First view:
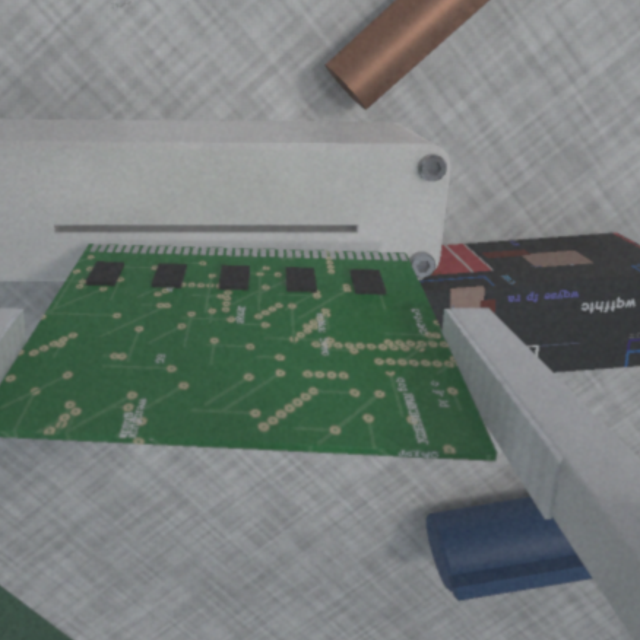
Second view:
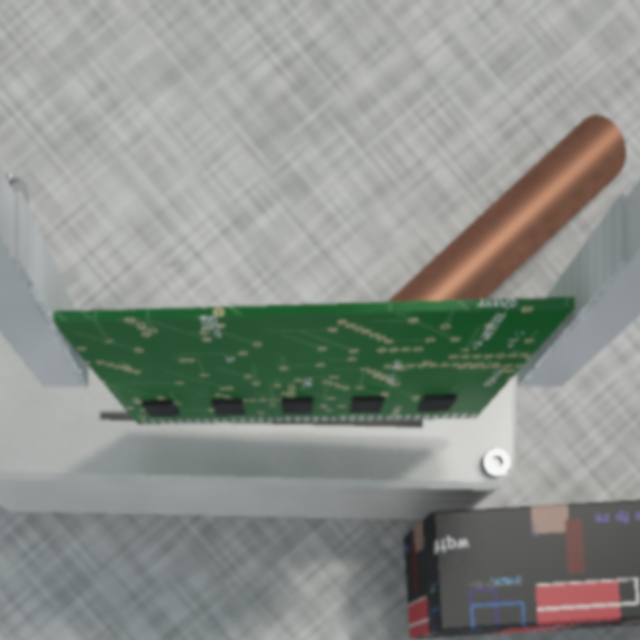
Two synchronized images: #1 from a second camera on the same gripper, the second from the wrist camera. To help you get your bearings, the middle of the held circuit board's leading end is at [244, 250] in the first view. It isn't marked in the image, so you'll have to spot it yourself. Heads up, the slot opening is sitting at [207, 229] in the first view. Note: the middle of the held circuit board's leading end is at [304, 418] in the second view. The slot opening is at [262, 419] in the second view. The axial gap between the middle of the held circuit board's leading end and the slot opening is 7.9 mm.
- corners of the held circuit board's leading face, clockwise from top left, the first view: [95, 243], [398, 251], [398, 258], [96, 249]
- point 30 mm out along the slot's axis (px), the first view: [204, 283]
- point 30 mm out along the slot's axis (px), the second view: [269, 360]
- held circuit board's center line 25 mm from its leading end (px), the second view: [305, 381]
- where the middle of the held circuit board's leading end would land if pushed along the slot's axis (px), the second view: [301, 430]
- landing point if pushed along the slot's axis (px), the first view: [243, 238]

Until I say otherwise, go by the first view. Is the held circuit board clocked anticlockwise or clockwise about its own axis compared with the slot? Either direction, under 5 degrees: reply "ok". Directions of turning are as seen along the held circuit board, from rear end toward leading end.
ok

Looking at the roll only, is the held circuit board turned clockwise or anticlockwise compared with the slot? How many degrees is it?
1 degree anticlockwise

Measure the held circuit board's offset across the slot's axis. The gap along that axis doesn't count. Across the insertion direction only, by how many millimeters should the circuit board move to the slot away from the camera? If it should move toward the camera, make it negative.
-2.9 mm

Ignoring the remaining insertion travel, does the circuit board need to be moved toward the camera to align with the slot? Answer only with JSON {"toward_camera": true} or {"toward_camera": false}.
{"toward_camera": true}

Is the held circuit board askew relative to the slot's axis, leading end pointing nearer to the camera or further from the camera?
nearer

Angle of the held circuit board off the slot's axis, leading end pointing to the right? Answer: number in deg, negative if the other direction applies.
5

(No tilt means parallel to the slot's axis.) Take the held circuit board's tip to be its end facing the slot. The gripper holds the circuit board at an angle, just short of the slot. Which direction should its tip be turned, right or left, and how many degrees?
Left, 5 degrees
